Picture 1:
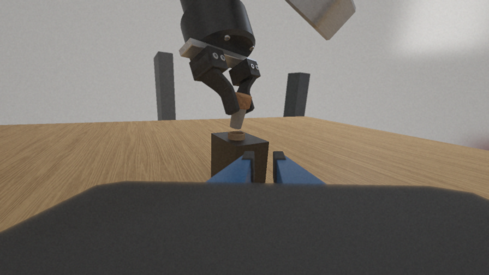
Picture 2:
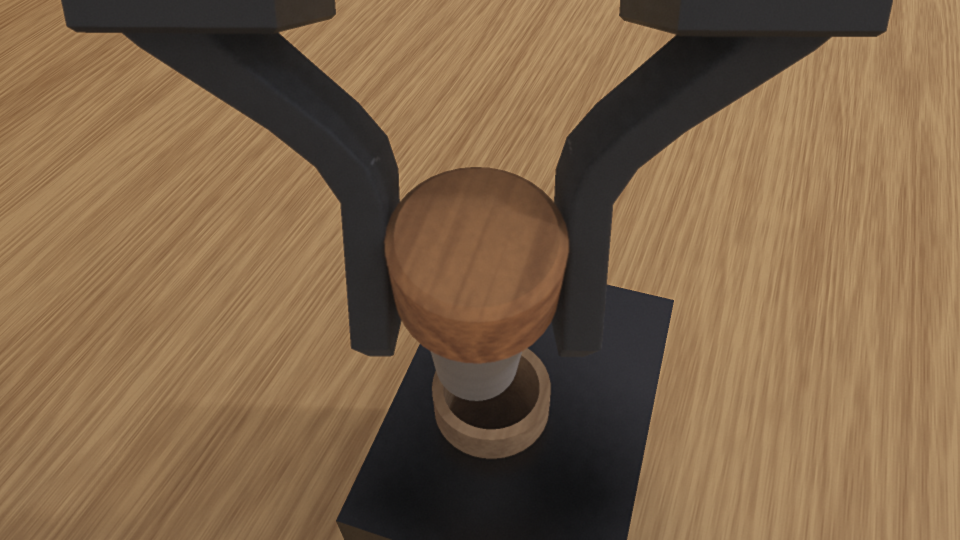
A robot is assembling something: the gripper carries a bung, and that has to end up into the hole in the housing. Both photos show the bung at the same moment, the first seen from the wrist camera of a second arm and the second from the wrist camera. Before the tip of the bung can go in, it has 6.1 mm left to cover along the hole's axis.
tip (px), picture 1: [235, 127]
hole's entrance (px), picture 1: [236, 132]
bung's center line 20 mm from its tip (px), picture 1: [239, 107]
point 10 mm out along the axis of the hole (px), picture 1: [237, 122]
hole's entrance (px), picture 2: [491, 386]
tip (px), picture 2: [476, 361]
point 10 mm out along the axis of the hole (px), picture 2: [490, 345]
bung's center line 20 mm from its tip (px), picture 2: [476, 292]
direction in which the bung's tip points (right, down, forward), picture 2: [-0.01, 0.50, 0.86]
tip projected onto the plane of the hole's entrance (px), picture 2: [477, 385]
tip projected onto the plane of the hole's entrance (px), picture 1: [235, 133]
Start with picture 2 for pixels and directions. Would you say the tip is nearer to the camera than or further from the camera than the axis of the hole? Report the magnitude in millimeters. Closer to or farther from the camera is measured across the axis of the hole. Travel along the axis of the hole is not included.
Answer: 0 mm
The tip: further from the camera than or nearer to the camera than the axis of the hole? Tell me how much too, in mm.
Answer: 0 mm
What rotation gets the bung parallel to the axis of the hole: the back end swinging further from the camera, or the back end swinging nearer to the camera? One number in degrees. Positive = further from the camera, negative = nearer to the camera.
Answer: 11
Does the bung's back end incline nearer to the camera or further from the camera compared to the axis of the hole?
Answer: nearer
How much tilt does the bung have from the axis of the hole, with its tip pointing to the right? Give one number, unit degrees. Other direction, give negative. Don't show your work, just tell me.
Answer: -1
